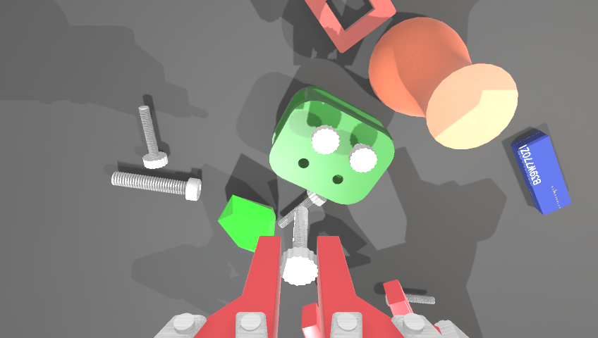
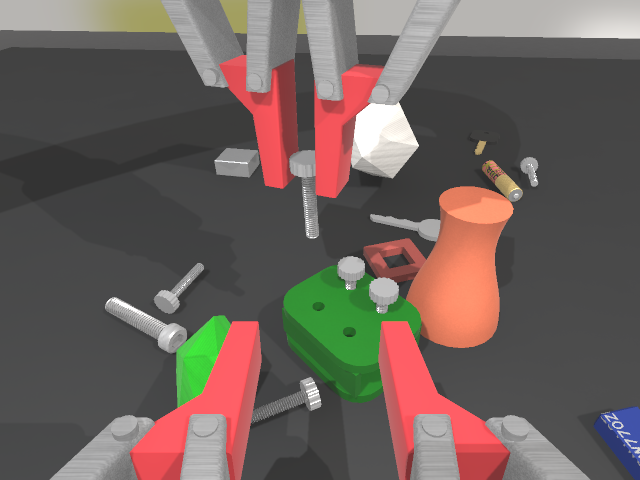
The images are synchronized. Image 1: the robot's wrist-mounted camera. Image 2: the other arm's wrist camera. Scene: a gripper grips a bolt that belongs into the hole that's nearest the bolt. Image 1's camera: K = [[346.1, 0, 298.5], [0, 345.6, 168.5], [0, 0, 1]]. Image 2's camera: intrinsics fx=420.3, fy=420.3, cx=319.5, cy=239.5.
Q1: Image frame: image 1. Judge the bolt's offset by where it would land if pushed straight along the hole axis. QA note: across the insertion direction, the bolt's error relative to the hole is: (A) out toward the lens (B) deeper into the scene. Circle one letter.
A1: B
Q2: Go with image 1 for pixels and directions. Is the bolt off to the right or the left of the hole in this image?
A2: The left
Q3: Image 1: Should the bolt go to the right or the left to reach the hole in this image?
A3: The right
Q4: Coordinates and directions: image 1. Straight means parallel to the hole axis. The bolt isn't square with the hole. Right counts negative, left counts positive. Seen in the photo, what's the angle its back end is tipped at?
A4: 2°
